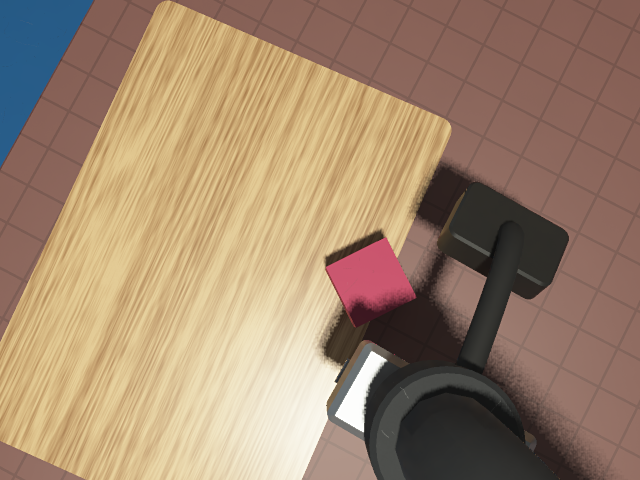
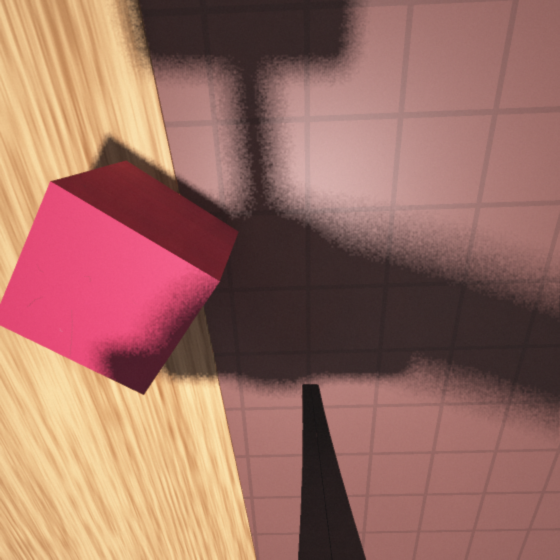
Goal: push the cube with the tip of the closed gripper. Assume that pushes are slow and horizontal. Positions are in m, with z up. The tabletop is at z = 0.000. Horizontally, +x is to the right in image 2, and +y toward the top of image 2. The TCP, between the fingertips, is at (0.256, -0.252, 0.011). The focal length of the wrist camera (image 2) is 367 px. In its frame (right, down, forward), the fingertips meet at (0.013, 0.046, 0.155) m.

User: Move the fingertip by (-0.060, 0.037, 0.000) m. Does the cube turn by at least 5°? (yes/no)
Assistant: yes

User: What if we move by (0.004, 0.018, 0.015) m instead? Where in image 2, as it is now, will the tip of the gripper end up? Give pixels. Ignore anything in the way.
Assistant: (324, 374)
